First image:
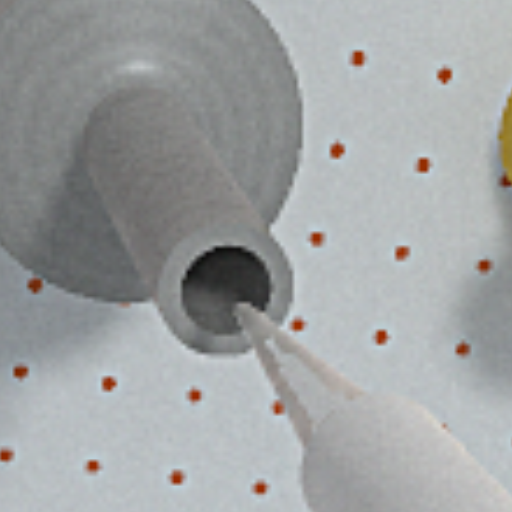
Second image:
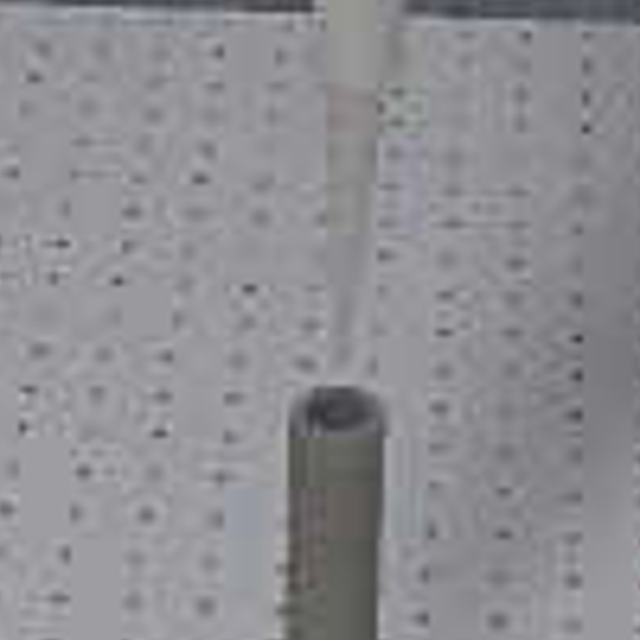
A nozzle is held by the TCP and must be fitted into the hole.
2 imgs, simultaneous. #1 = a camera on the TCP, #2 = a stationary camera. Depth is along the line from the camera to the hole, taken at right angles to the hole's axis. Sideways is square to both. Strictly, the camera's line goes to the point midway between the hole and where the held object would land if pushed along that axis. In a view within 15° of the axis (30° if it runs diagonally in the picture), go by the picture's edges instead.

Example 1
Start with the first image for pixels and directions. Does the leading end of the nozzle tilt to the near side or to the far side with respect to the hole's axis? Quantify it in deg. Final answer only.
4.8 deg to the far side

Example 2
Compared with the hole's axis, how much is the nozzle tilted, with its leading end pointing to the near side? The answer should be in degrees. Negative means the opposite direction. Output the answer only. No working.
-4.8
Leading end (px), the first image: (243, 310)
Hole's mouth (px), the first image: (226, 290)
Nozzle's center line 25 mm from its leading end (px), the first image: (306, 385)
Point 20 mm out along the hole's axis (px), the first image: (272, 368)
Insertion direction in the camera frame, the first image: [-0.23, -0.50, 0.84]
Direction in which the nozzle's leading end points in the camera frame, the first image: [-0.23, -0.41, 0.88]
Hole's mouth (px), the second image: (338, 412)
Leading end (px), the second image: (340, 367)
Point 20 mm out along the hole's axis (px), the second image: (341, 282)
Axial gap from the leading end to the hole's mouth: 8 mm
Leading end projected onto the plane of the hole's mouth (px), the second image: (338, 415)
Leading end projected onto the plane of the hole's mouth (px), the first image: (226, 282)
